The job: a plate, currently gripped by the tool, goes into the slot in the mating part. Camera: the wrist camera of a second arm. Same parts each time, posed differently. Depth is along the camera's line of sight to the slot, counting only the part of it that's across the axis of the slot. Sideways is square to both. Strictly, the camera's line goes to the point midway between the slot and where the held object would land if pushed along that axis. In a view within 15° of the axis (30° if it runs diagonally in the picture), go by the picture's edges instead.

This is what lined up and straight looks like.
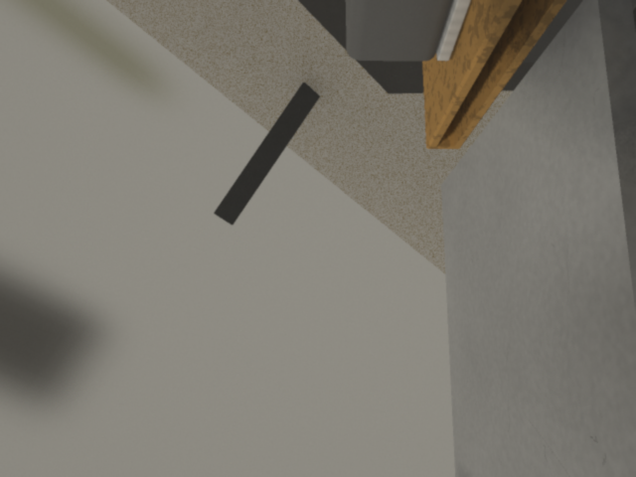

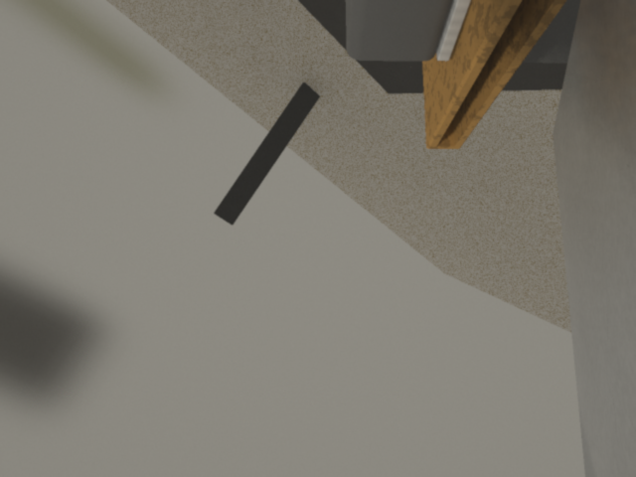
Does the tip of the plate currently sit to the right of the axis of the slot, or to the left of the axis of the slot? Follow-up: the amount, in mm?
right, 10 mm

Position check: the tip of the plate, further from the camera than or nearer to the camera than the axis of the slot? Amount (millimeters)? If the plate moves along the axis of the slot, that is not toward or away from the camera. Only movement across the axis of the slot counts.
nearer, 12 mm

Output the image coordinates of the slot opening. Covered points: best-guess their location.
[492, 72]

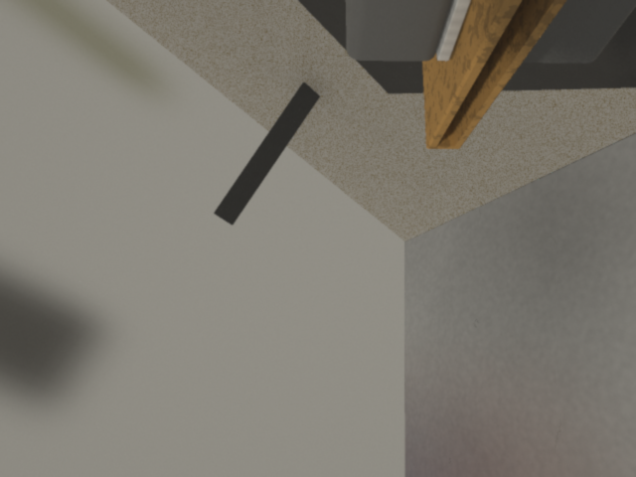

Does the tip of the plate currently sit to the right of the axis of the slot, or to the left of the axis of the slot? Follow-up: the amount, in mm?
right, 3 mm

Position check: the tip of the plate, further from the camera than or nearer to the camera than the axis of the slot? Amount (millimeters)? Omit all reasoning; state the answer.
further, 2 mm

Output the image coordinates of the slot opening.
[492, 72]

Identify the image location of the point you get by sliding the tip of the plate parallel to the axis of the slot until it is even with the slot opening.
[520, 73]

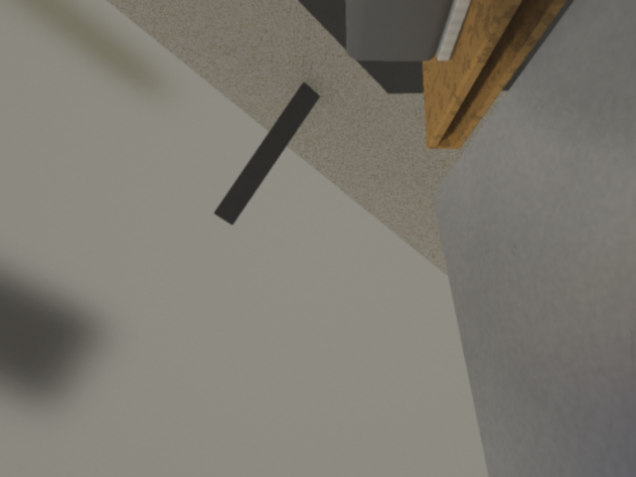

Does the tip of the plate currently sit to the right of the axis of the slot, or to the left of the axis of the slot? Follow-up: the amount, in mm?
right, 4 mm

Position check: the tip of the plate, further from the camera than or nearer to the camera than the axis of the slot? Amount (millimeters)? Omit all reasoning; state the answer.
nearer, 12 mm

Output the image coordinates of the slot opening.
[492, 72]

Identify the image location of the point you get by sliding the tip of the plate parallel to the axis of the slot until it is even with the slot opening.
[528, 8]

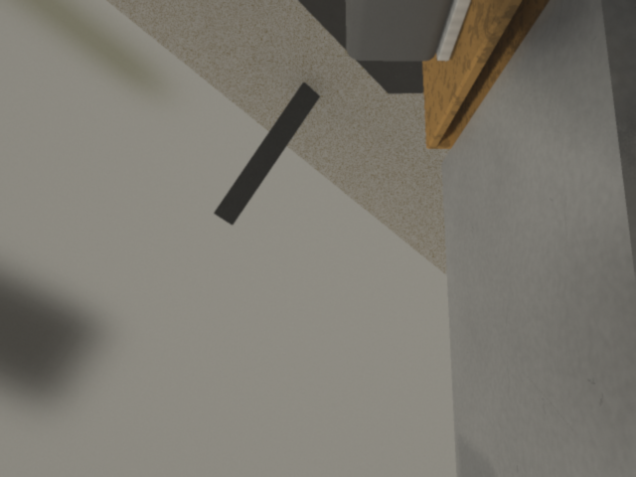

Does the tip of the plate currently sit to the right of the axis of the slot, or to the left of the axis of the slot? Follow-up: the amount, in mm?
0 mm

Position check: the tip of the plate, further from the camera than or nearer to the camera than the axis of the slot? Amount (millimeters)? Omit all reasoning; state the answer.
0 mm

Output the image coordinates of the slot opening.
[492, 72]

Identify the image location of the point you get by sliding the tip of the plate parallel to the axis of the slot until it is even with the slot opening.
[494, 72]

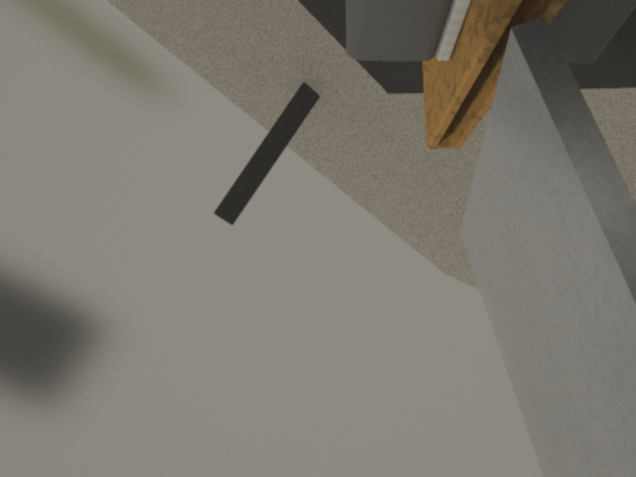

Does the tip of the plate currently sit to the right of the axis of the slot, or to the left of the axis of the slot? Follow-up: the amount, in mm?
left, 2 mm

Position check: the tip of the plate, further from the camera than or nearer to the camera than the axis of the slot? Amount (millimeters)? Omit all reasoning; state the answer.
nearer, 2 mm

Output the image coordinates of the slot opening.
[492, 72]

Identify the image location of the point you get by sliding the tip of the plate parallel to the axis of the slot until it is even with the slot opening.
[477, 68]
